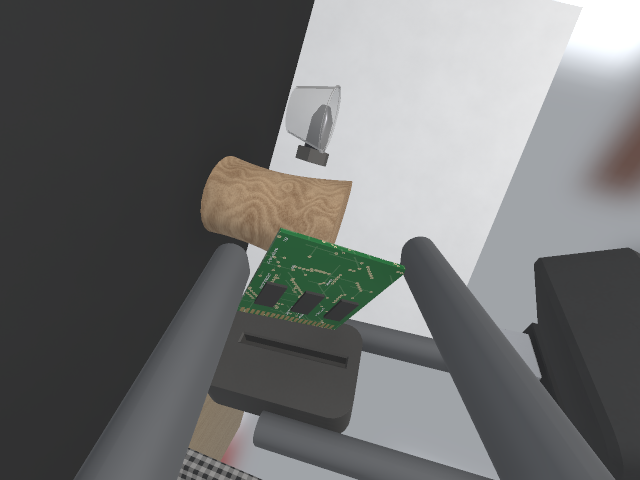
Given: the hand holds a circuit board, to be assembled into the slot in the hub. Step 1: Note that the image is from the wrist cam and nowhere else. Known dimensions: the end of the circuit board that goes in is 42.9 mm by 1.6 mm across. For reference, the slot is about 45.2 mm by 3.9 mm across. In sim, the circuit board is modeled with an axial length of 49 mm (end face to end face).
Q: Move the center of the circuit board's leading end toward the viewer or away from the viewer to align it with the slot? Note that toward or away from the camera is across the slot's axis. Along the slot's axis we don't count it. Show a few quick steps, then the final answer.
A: Leading end at (288, 319), slot at (292, 349)
Gap along the axis ≈ 11.0 mm
Pushed straight in, it lands at (290, 333)
Its miss has a component of 15.7 px away from the viewer
Scale that way ≈ 2.16 px/mm
Offset = 15.7 / 2.16 = 7.3 mm
Answer: toward

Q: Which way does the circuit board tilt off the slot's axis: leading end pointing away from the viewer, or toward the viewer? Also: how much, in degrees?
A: away, 12°

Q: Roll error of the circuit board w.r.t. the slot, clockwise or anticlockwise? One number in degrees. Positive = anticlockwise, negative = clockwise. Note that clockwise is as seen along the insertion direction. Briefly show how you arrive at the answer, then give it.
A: Across its leading end, its midline runs from (236, 308) to (334, 328)
Matched to the slot, that would run from (241, 295) to (333, 341)
So it's rolled about 17° anticlockwise
Answer: 17

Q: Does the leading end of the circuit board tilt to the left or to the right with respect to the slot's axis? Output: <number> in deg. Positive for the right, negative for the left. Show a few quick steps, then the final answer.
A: Leading end at (288, 319)
30 mm back along its center line: (320, 282)
If it were straight, that would be at (281, 269)
The difference has a component of 36.6 px to the right
At about 2.96 px/mm, that's 36.6 / 2.96 = 12.4 mm
Its back end leans asin(12.4 / 30) = 24° that way, so its leading end points to the left
Answer: -24

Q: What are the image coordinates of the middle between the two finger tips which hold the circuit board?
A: (324, 260)

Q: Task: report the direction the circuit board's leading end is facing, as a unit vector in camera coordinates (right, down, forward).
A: [-0.44, 0.59, 0.68]

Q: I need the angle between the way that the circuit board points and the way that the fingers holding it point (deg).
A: 70°

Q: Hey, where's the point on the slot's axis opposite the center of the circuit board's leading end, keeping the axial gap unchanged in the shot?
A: (289, 335)
